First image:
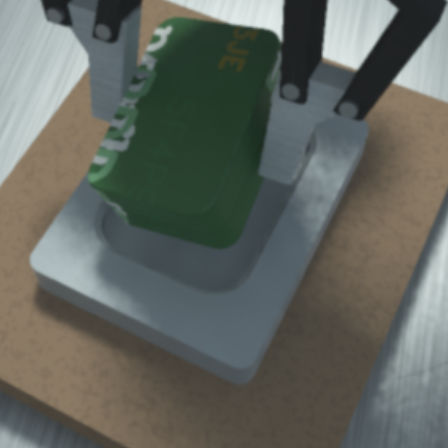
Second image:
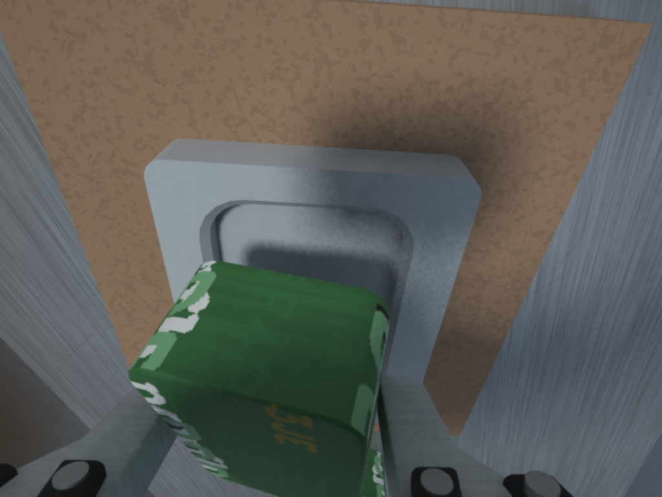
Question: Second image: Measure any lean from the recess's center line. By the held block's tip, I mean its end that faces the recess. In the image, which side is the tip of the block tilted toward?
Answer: Right

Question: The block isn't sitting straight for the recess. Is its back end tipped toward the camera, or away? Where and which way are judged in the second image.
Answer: Away

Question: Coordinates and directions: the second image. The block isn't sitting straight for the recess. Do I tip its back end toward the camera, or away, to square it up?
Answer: Toward

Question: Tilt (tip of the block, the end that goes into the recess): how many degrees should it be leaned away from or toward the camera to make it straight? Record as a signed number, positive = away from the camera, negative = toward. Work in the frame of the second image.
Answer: 12°

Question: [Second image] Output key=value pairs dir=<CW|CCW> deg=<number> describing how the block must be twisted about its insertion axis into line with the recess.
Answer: dir=CW deg=4

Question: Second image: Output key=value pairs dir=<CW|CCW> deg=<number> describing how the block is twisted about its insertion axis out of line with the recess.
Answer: dir=CCW deg=4

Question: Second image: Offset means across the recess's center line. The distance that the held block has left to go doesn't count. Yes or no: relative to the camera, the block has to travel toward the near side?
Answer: No

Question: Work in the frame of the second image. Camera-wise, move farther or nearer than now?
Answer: Farther

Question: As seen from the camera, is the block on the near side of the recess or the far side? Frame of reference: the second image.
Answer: near
